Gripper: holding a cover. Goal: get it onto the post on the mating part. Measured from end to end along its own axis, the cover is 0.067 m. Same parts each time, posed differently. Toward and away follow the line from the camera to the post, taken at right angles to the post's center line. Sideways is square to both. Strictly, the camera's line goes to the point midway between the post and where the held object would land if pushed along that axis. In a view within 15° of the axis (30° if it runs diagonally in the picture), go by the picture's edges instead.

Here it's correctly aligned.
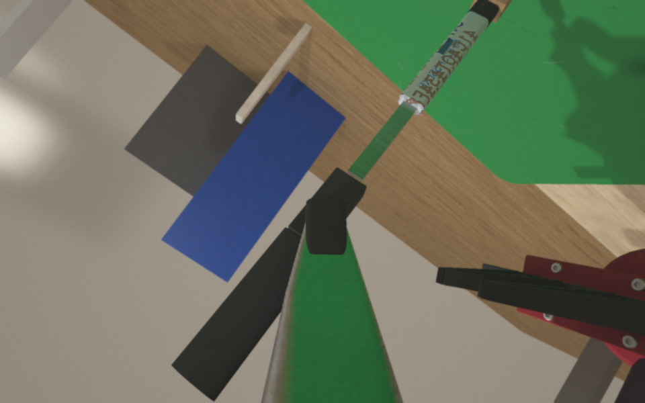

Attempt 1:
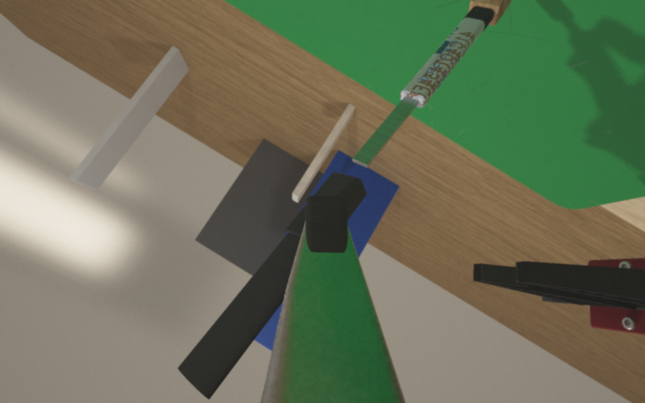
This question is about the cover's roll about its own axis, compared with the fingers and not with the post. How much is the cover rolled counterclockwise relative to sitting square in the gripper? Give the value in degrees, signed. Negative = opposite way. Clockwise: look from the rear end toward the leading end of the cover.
31.3
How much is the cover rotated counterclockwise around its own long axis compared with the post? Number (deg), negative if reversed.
15.6
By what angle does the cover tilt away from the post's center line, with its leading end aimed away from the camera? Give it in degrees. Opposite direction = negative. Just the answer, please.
-3.2
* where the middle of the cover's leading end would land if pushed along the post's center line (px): [363, 166]

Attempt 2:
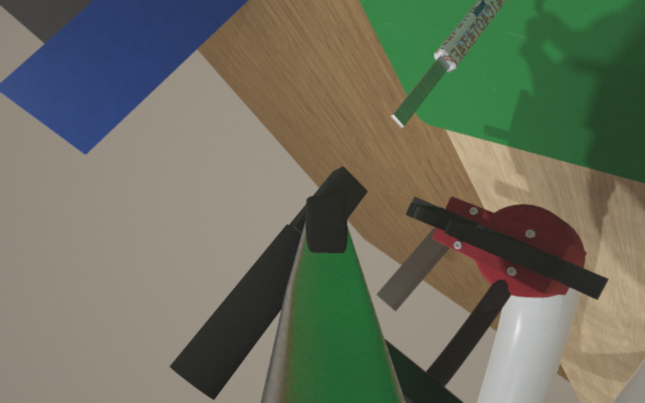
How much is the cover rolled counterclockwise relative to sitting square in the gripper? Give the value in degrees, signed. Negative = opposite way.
-26.4
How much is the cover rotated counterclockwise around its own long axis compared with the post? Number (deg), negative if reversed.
0.0
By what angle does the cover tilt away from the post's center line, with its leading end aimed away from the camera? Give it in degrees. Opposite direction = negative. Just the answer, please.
0.2
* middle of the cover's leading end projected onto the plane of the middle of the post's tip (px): [397, 121]

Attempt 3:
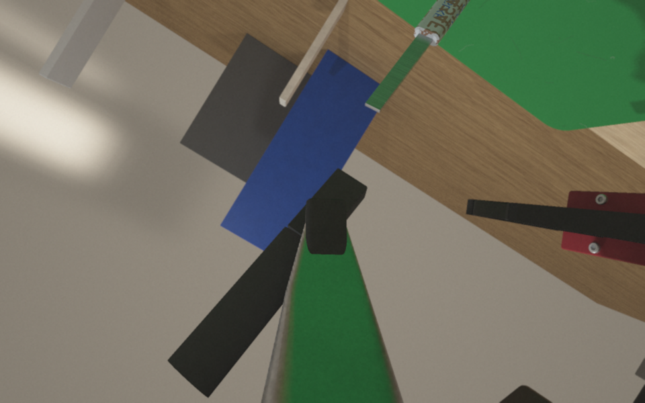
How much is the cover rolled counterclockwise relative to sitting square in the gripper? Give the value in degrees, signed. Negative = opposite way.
2.8
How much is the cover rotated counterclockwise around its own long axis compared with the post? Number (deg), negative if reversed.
-2.6
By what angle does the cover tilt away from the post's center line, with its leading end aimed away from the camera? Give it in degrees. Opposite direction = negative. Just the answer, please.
6.8
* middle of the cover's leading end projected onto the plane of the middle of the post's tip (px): [394, 123]

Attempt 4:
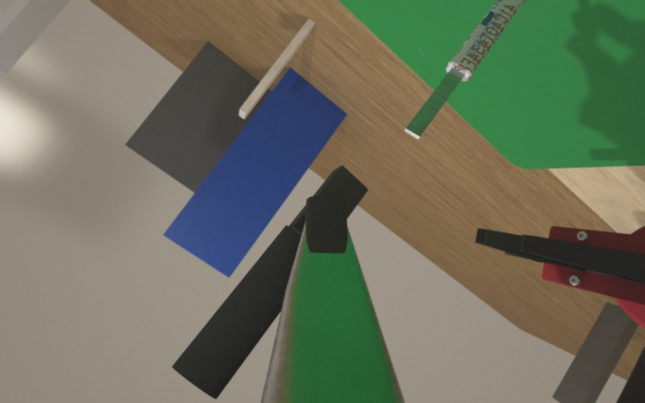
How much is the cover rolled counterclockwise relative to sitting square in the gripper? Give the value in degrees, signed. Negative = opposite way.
-22.9
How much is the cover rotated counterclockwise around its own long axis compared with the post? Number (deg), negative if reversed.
-22.4
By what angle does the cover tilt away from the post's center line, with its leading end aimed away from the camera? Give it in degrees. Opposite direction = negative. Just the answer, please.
-2.4
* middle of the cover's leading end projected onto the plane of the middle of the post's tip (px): [396, 121]

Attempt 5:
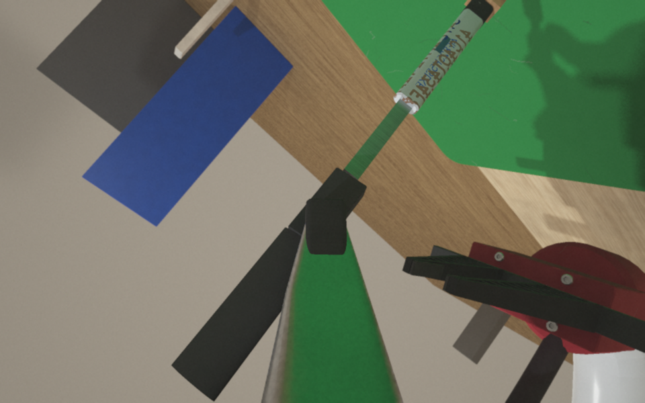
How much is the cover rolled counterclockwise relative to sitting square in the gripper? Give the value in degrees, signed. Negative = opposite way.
0.0
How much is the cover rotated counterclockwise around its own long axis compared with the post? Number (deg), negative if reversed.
13.1
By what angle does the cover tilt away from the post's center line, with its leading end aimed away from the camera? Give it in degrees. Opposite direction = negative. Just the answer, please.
-0.2
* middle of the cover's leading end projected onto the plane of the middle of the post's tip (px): [353, 177]

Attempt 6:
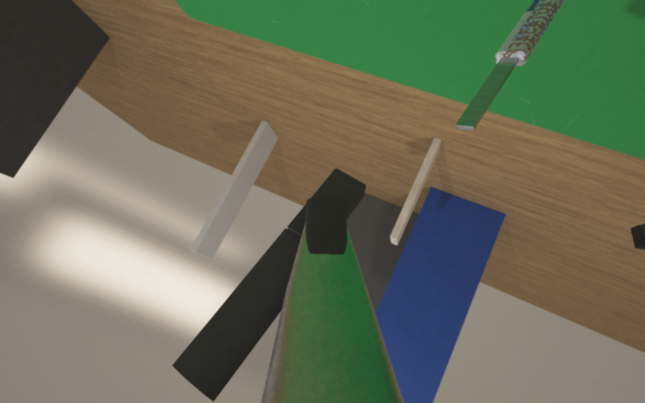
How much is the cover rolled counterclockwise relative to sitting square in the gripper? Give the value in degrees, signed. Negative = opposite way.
6.1
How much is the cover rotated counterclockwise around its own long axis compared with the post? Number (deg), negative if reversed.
-27.3
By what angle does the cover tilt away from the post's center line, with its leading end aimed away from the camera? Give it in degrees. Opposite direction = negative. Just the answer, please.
0.0
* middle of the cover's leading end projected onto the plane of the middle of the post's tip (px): [396, 123]

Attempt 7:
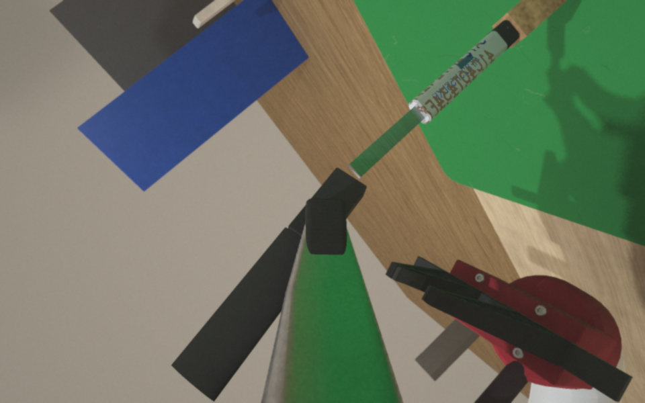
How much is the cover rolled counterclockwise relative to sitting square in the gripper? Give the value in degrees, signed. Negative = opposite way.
0.0
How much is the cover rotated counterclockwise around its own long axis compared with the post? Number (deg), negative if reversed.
18.6
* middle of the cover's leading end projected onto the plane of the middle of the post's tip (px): [358, 174]
